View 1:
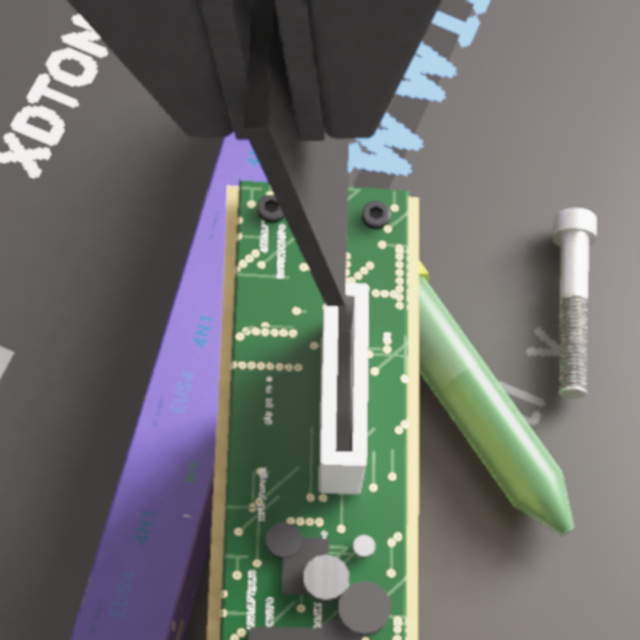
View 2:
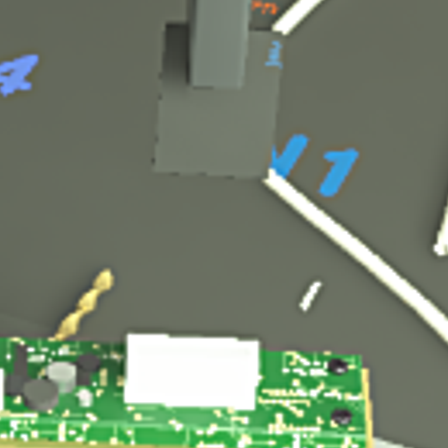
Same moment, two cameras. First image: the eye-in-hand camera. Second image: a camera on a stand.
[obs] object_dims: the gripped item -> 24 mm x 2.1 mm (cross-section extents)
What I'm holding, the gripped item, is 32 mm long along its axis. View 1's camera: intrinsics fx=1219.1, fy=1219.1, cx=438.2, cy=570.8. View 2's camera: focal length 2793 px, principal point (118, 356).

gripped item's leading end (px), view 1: (338, 207)
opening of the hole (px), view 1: (345, 372)
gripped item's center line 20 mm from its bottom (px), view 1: (295, 94)
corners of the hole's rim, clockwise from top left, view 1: (337, 294), (355, 295), (353, 452), (334, 451)
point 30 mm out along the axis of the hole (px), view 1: (357, 274)
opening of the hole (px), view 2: (193, 347)
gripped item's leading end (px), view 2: (211, 174)
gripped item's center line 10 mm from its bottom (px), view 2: (215, 128)
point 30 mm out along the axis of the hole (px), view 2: (204, 237)
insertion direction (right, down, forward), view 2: [-0.06, 0.76, 0.64]
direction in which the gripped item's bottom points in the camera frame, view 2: [-0.07, 0.90, 0.44]
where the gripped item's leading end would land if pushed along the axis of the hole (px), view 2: (195, 338)
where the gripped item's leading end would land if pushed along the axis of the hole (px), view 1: (325, 368)
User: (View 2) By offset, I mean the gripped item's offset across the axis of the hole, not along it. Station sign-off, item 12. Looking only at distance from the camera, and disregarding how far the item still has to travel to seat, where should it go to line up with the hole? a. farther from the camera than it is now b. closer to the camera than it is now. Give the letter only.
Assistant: b
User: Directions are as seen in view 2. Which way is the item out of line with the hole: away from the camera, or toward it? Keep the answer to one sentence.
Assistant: It is out of line away from the camera.
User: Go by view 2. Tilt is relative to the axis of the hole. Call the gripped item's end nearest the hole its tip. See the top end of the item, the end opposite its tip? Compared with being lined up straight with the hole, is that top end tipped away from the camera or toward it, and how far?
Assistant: Away from the camera, 14 degrees.
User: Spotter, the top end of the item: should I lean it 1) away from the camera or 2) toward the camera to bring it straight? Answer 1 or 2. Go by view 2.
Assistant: 2
